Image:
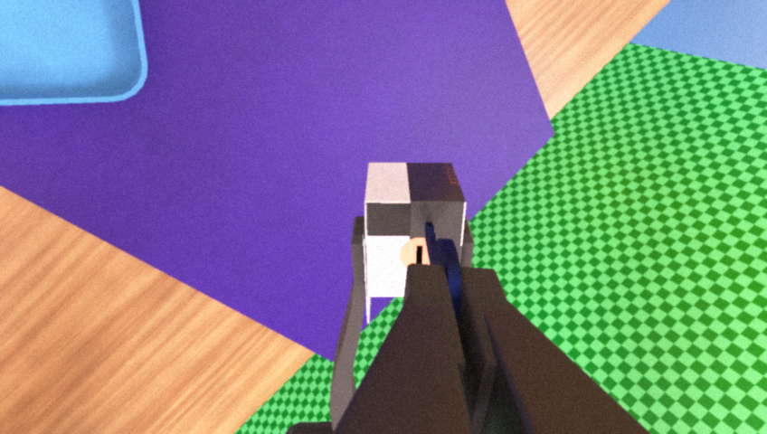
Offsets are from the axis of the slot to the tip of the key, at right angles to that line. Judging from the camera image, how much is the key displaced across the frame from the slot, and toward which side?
4 mm toward the right

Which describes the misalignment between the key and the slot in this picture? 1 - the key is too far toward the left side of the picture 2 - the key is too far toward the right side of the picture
2

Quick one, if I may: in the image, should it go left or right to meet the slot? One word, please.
left

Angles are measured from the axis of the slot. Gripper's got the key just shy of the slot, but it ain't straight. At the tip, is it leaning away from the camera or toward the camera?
Toward

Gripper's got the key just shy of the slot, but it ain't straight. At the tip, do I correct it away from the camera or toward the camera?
Away

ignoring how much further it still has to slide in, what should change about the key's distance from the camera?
make it farther
